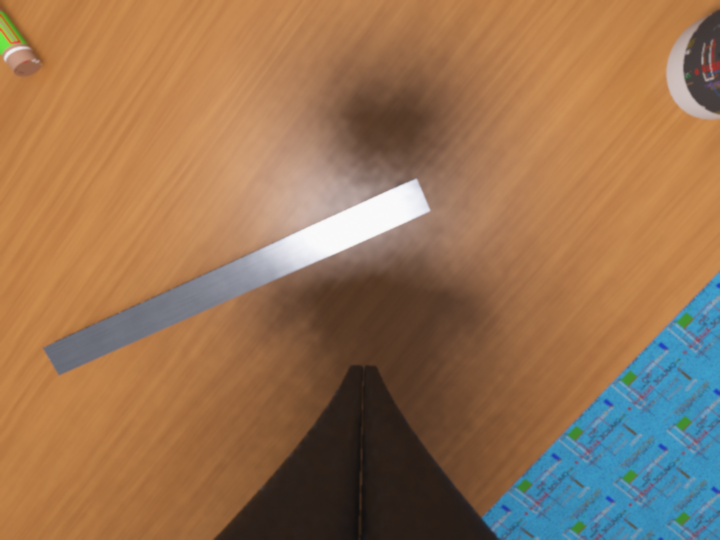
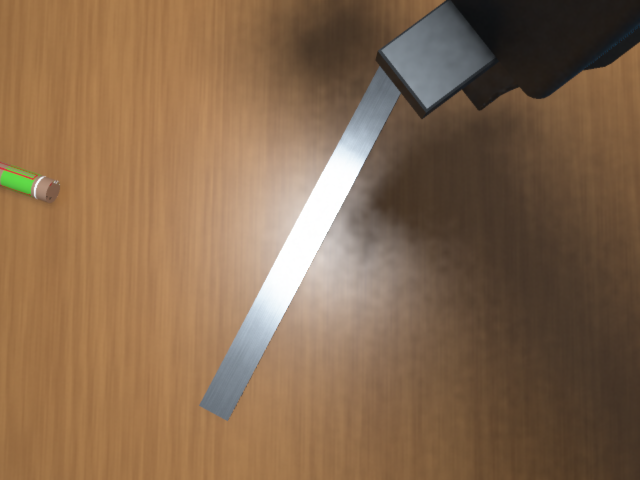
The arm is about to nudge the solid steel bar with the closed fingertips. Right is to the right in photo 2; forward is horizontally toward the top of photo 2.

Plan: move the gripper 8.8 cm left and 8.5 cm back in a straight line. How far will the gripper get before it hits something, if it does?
All the way
